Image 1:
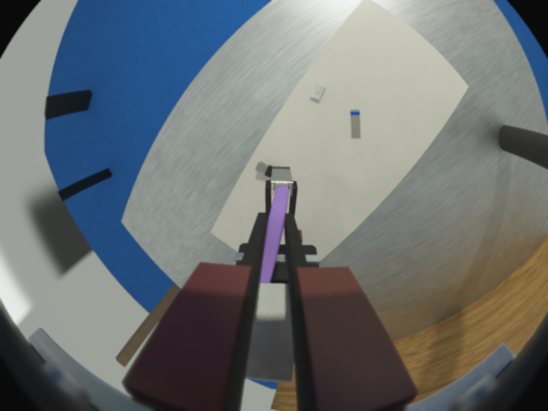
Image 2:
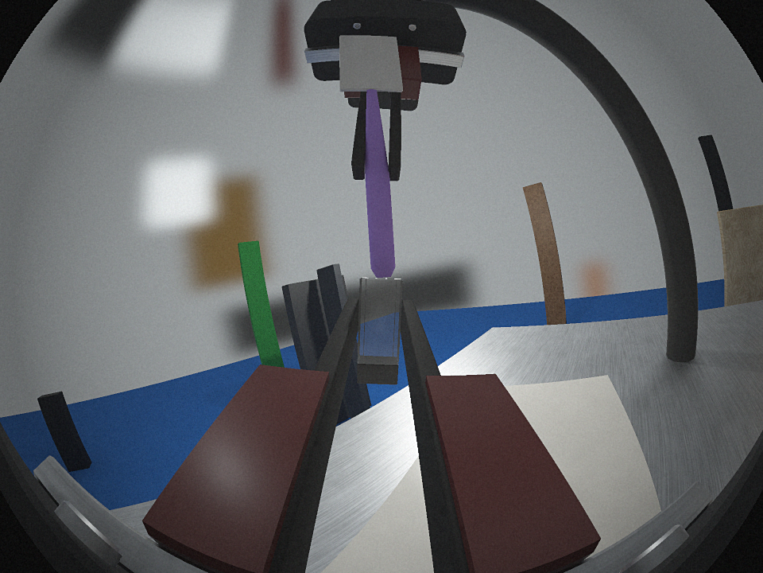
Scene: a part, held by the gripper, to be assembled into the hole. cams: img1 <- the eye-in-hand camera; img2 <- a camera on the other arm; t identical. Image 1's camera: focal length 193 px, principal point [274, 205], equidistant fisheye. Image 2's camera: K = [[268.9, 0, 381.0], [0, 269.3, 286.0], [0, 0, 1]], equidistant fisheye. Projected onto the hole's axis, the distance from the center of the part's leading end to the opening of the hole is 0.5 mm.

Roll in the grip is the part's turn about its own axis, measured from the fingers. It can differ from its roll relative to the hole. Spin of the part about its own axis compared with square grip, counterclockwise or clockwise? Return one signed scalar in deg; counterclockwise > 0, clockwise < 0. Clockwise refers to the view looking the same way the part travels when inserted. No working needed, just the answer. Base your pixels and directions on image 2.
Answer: 8

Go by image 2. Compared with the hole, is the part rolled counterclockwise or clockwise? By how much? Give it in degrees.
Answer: 8 degrees counterclockwise

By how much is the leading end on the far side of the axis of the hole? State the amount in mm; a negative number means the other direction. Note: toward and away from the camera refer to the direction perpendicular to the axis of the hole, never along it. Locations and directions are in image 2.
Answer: 1.2

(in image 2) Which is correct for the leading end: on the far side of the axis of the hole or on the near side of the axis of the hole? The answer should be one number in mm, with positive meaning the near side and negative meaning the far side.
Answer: -1.2

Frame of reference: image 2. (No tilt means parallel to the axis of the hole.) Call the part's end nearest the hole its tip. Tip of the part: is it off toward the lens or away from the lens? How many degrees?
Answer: Away from the lens, 5°

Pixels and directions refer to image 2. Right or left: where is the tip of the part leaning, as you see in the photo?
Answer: right

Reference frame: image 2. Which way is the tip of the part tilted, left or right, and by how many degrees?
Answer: Right, 6 degrees

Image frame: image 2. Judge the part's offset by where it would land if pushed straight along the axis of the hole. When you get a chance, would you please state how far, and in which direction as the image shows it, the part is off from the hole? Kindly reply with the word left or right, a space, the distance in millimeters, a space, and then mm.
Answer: right 1.0 mm
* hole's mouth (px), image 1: [281, 189]
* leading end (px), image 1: [283, 187]
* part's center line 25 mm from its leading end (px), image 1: [279, 204]
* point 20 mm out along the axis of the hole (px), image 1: [282, 199]
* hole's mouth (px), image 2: [381, 278]
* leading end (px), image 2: [383, 277]
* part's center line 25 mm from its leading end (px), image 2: [380, 218]
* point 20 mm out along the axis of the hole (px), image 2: [383, 231]
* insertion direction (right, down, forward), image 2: [-0.04, 1.00, 0.05]
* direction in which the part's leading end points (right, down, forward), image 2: [0.06, 0.99, 0.13]
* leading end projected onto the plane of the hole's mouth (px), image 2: [383, 278]
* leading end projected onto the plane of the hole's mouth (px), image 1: [283, 187]

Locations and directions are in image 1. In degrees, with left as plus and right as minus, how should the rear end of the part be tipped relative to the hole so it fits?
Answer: -6°

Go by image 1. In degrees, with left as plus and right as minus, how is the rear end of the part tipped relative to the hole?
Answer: +6°

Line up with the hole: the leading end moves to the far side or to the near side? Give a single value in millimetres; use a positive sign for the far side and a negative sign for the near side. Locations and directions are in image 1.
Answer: 1.2
